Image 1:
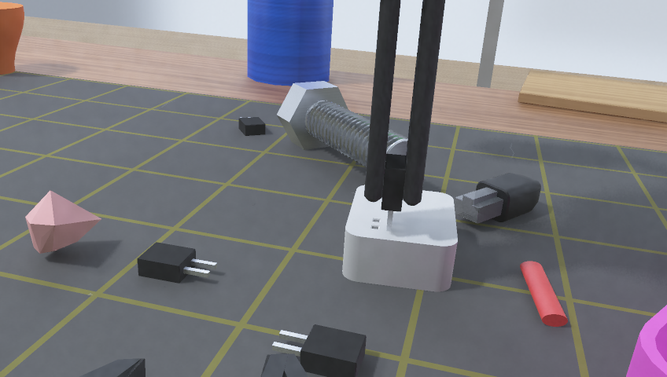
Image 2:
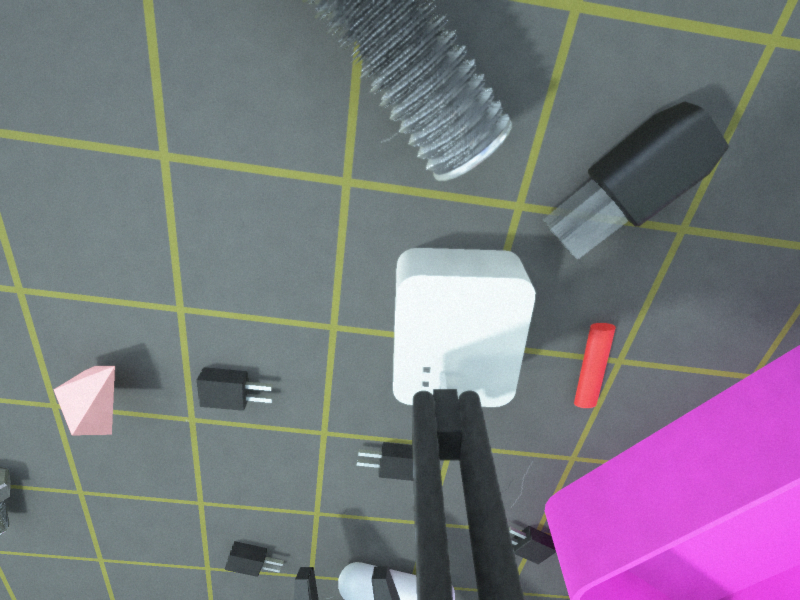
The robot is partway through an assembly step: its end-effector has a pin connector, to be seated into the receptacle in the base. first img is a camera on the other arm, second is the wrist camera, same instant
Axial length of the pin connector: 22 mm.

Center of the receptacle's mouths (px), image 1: (375, 223)
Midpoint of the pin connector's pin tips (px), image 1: (389, 225)
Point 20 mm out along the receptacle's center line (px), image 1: (381, 164)
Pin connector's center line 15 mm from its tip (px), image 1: (393, 182)
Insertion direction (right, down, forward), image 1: [-0.06, 0.92, 0.39]
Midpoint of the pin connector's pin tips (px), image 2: (441, 381)
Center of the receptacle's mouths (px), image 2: (426, 377)
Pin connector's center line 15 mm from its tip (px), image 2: (445, 423)
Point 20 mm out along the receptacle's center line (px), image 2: (430, 431)
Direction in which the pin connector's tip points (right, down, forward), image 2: [0.00, -0.56, 0.83]
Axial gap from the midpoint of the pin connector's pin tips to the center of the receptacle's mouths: 0 mm
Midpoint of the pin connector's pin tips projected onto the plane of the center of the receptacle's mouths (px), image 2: (441, 381)
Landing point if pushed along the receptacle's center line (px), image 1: (389, 226)

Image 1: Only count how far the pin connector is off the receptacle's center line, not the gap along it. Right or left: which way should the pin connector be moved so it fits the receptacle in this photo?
left

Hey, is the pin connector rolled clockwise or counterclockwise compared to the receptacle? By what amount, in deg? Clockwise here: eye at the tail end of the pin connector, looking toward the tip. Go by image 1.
2° counterclockwise

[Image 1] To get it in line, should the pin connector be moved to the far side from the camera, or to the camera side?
To the far side from the camera, 1 mm.

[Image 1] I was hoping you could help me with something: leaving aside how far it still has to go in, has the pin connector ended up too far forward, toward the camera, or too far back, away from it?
forward

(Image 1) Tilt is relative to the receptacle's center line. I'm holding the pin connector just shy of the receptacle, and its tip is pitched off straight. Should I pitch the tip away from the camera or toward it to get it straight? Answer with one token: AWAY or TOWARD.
TOWARD

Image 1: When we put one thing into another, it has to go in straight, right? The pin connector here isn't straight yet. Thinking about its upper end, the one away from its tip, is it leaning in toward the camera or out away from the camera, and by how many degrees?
In toward the camera, 3 degrees.
